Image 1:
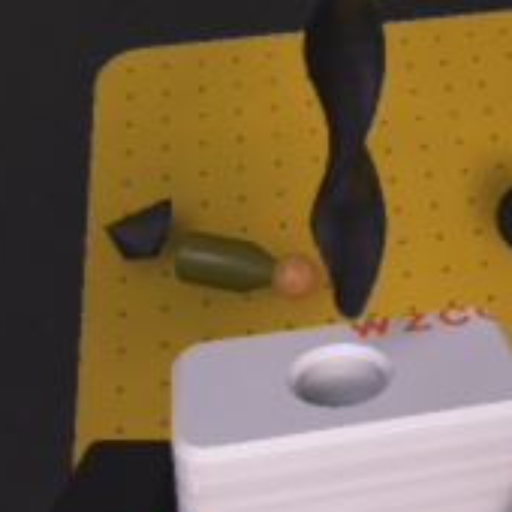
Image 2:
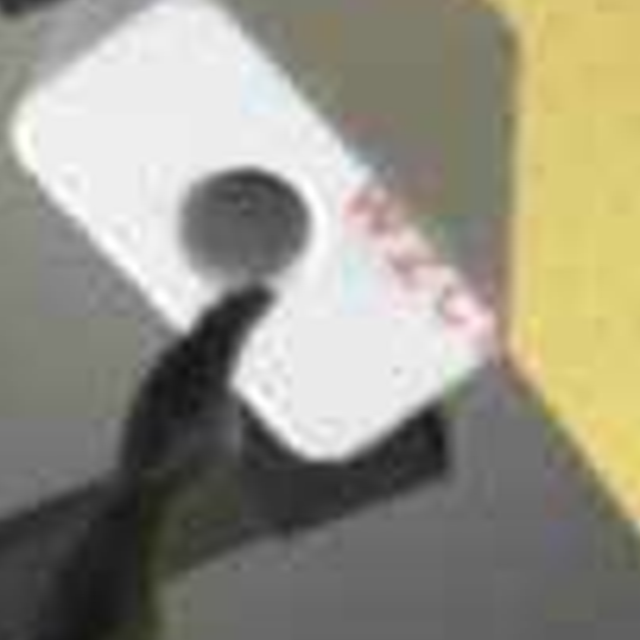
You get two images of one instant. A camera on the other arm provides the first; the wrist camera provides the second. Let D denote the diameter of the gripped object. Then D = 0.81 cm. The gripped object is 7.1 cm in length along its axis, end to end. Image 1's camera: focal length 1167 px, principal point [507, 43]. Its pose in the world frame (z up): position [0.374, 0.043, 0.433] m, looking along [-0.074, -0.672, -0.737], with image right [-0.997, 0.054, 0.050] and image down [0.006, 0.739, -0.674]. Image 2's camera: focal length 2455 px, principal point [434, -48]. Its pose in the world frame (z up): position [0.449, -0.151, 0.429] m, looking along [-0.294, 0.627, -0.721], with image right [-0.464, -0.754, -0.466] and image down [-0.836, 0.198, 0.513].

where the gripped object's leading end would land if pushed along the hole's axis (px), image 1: [352, 377]
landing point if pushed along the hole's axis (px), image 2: [250, 245]
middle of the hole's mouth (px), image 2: [249, 229]
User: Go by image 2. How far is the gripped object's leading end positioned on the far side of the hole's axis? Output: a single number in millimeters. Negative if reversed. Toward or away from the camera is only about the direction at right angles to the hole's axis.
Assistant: 1
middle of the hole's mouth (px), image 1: [340, 374]
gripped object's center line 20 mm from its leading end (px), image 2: [162, 482]
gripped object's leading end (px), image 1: [349, 295]
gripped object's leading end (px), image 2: [233, 312]
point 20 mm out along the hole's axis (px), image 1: [335, 213]
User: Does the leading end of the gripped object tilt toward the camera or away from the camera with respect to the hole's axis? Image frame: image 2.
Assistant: toward
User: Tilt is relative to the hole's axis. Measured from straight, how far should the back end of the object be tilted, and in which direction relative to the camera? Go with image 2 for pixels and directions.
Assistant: 6°, toward the camera
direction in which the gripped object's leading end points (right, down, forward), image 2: [0.16, -0.42, 0.89]
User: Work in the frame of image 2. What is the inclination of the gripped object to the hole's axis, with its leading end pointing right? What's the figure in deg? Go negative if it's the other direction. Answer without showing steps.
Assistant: 5
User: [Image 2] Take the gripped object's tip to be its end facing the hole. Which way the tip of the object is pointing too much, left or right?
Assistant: It points too much to the right.
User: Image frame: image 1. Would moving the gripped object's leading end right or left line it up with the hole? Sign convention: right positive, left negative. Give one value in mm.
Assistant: -1
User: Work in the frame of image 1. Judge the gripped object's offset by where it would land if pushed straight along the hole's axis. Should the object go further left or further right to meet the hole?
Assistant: left
